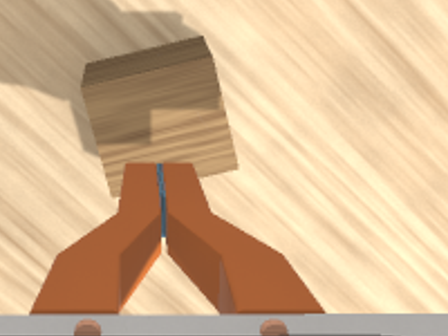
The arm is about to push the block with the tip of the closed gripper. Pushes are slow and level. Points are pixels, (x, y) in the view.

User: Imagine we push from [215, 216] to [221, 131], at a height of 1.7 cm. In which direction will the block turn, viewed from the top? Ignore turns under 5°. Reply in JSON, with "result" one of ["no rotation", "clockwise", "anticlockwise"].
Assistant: {"result": "anticlockwise"}
